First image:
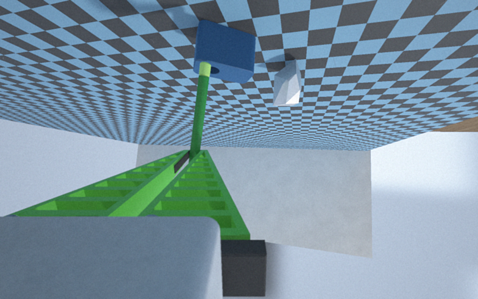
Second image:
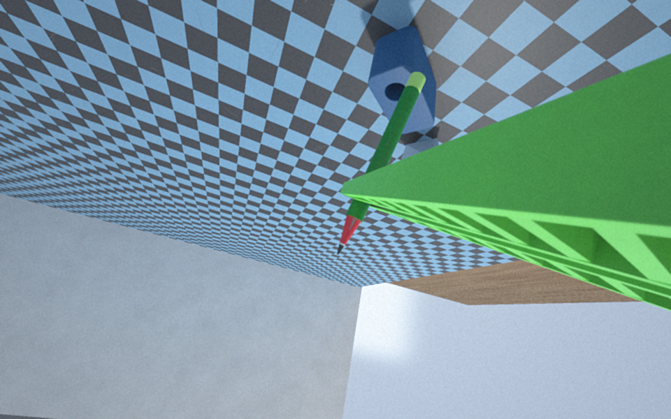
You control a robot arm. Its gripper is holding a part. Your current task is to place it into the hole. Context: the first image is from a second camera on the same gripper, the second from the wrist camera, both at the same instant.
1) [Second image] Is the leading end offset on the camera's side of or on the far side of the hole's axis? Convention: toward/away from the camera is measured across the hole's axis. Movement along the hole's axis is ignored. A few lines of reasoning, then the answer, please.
The second image: leading end at x=418, y=76, hole at x=395, y=92
The first image: leading end at x=205, y=62, hole at x=211, y=70
Let g be the gap along the axis, d the offset away from the second image's camera, and s the offset to the right in the second image
s ≈ 10.6 mm
In the second image it looks -8.1 mm out along the axis: 0.67 g + 0.74 d - 0.04 s = -8.1
In the first image it looks -4.9 mm across the axis (right is positive): 0.82 d + 0.57 s = -4.9
Solving: g = 3.3 mm, d = -13.3 mm
Answer: Camera's side
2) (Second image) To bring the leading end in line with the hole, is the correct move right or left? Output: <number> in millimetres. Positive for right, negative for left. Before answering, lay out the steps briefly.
Leading end at x=418, y=76, hole at x=395, y=92
Gap along the axis ≈ 3.2 mm
Pushed straight in, it lands at x=418, y=72
Its miss has a component of 20.3 px right
Scale that way ≈ 1.92 px/mm
Offset = 20.3 / 1.92 = 10.6 mm
Answer: -10.6
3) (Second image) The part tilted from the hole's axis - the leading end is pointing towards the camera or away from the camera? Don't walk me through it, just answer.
Towards
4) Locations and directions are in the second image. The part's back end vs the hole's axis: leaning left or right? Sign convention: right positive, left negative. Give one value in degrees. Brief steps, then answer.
Leading end at x=418, y=76
50 mm back along its center line: x=380, y=160
If it were straight, that would be at x=410, y=158
The difference has a component of 29.6 px left
At about 2.3 px/mm, that's 29.6 / 2.3 = 12.9 mm
Its back end leans asin(12.9 / 50) = 15° that way, so its leading end points right
Answer: -15
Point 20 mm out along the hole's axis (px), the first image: x=209, y=93
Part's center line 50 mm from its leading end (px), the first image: x=197, y=130
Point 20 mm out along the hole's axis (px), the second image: x=392, y=119
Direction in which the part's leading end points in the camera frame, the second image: [0.41, -0.88, 0.24]
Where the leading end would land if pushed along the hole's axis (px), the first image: x=206, y=58
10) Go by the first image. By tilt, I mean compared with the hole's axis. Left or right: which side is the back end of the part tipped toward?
Left
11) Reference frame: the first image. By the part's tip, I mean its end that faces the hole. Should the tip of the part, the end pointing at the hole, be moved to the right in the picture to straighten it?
No
